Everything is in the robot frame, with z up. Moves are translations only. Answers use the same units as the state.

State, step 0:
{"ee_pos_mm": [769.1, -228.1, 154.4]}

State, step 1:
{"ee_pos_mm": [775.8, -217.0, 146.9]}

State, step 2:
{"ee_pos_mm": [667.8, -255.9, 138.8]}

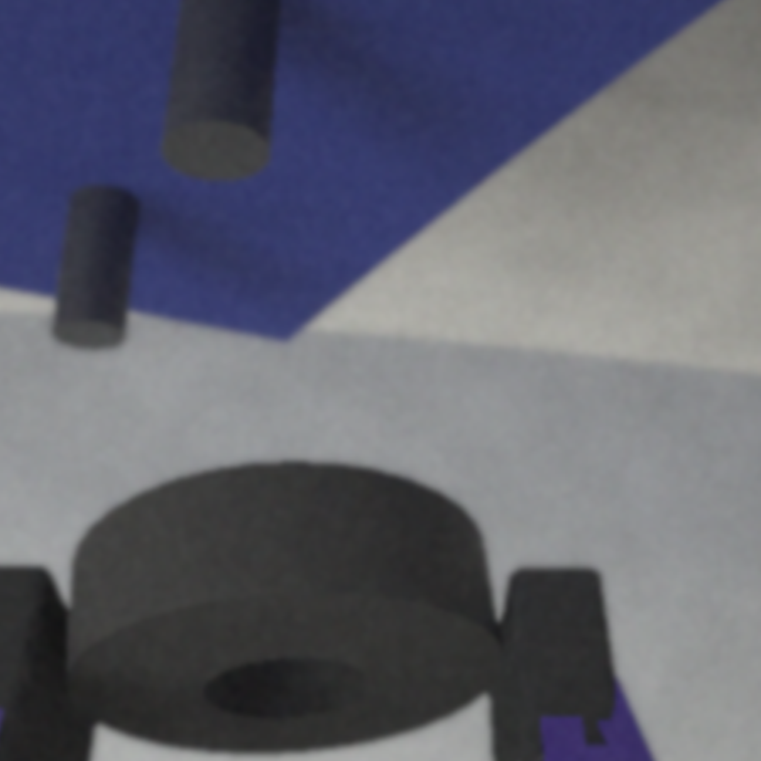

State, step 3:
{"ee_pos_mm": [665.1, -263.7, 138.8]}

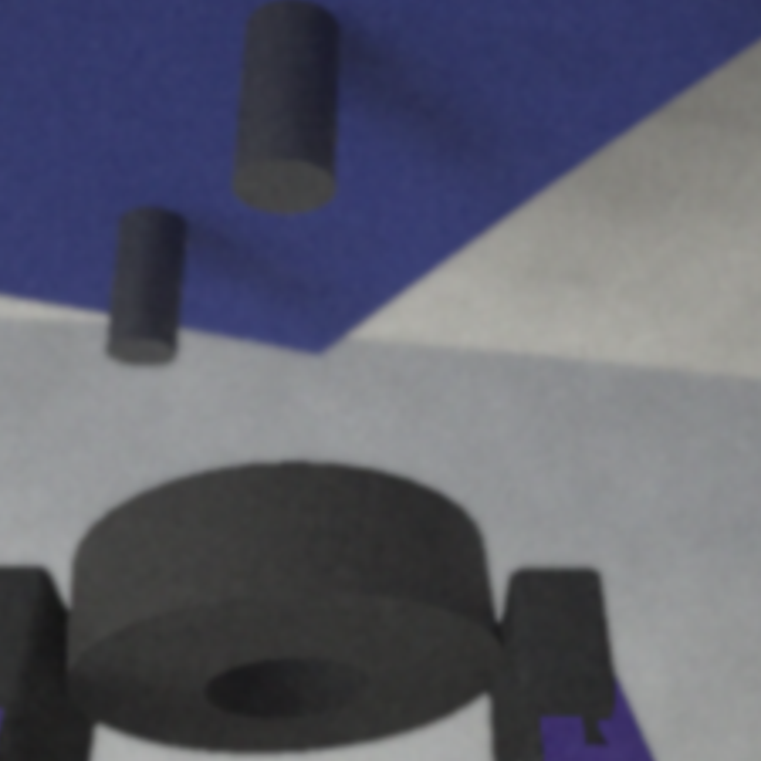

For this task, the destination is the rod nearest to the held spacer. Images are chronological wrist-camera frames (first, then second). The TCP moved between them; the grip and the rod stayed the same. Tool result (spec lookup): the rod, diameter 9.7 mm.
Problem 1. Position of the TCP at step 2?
[667.8, -255.9, 138.8]
